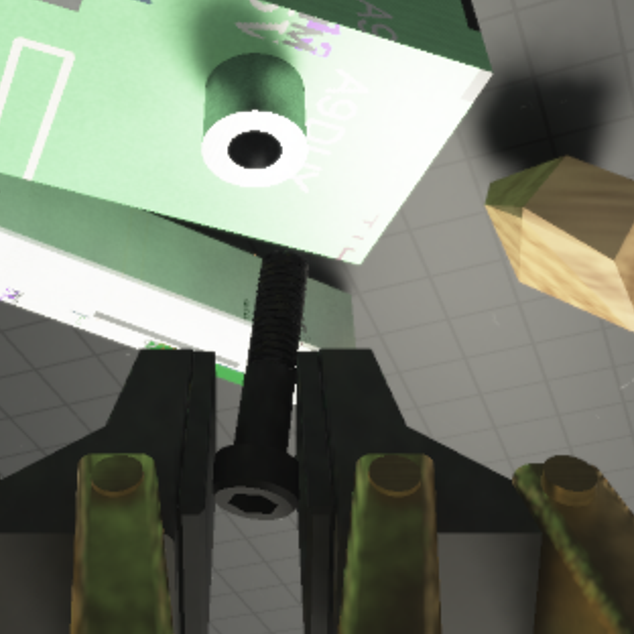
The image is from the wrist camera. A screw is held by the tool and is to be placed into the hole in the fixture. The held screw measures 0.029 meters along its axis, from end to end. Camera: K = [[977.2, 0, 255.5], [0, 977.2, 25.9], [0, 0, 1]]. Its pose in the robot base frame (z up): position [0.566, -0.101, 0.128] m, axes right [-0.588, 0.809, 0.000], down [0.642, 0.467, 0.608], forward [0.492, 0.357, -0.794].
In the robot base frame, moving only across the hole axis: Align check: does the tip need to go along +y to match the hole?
no
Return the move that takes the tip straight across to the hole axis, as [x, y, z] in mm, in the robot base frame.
[0.4, -4.3, 0.0]
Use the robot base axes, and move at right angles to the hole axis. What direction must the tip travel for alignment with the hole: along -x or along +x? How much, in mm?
0.4 mm +x
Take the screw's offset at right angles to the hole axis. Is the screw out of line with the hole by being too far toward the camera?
No
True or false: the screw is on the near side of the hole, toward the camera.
False
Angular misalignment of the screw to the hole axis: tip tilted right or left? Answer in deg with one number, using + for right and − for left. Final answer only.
8
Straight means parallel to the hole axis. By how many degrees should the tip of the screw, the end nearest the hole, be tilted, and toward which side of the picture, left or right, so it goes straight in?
8° to the left
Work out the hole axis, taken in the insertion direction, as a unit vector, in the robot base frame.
[0.00, 0.00, -1.00]
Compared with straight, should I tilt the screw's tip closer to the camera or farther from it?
Farther from the camera.
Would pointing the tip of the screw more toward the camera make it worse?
Yes
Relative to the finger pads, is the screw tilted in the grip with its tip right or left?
right
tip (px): [285, 263]
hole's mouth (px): [254, 150]
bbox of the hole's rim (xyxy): [227, 130, 282, 169]
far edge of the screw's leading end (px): [285, 276]
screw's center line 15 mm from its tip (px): [269, 377]
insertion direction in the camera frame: [0.00, -0.61, 0.79]
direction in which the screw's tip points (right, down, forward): [0.14, -0.68, 0.72]
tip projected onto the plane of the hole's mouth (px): [282, 161]
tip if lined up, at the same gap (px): [254, 252]
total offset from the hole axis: 4.4 mm
